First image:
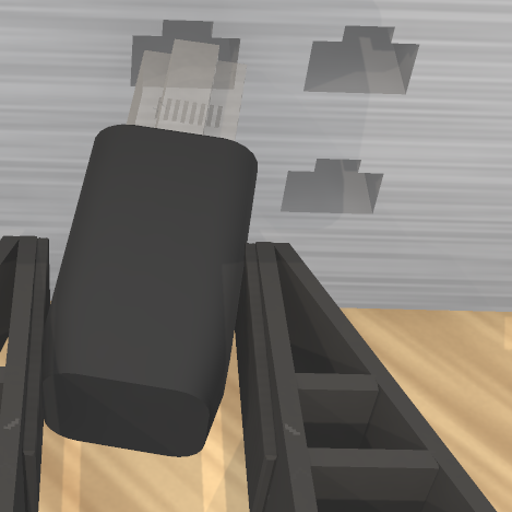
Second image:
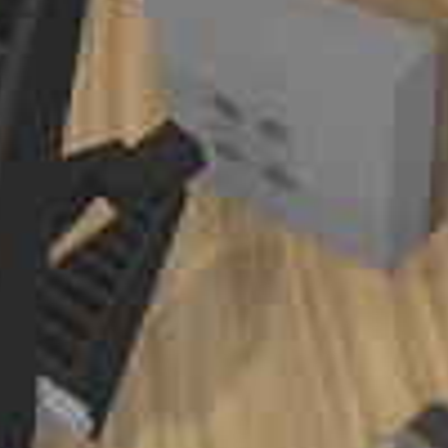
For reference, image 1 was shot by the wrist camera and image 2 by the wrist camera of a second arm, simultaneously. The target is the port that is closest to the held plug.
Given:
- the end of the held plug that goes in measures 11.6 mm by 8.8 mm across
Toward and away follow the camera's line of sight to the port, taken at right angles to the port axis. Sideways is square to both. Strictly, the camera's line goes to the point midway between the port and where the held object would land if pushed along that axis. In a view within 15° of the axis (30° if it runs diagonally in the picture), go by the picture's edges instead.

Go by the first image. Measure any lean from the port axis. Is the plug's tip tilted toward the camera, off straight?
Yes.
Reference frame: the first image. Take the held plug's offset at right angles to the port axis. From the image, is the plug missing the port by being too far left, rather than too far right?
No
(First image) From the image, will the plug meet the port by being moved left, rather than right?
Yes
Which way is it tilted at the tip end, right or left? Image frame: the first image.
right
